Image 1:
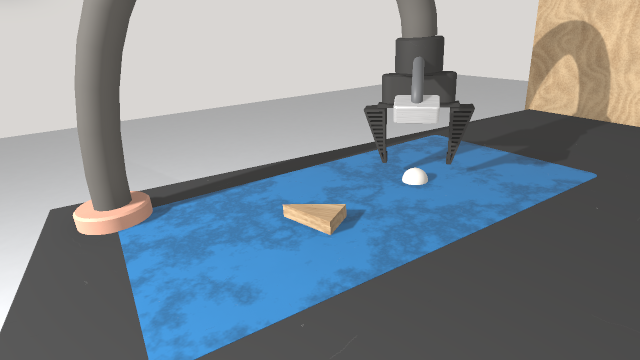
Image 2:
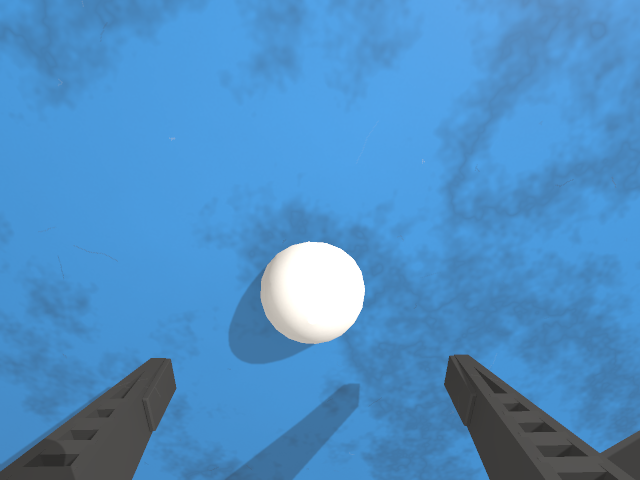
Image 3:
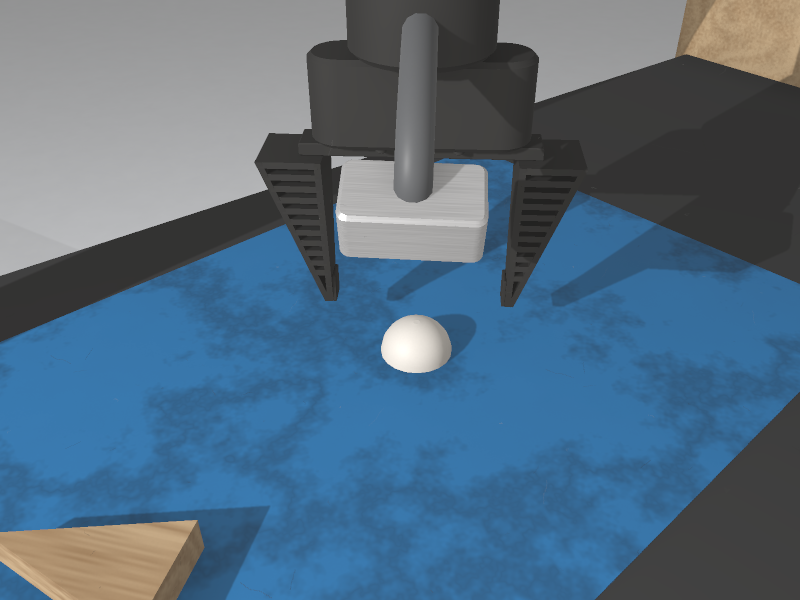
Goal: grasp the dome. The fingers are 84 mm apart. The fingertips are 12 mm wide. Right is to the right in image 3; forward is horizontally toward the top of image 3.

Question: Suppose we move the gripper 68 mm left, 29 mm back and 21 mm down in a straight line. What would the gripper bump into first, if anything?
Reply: The dome
